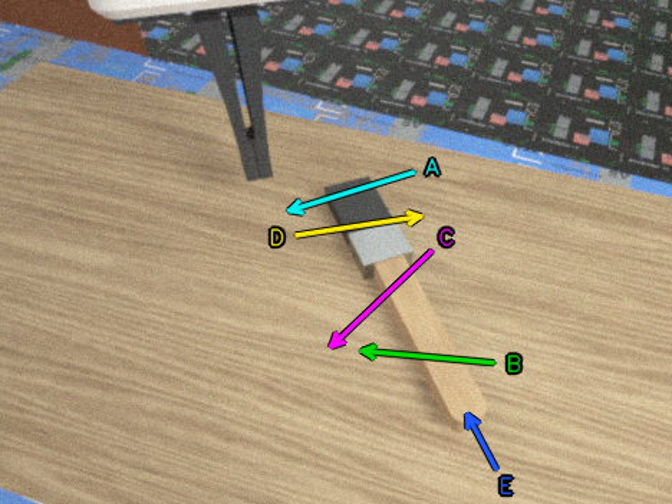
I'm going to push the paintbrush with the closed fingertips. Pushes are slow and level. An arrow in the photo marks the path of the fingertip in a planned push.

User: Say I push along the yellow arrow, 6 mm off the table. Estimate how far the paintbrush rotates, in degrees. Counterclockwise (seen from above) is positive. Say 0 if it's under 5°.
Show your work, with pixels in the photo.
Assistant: The push goes from (296, 235) to (420, 216).
In the photo, it goes mostly right.
The center of mass is at (393, 274).
The push's line passes above the center of mass.
Pushing right, above the center of mass, turns it clockwise.
Answer: -32
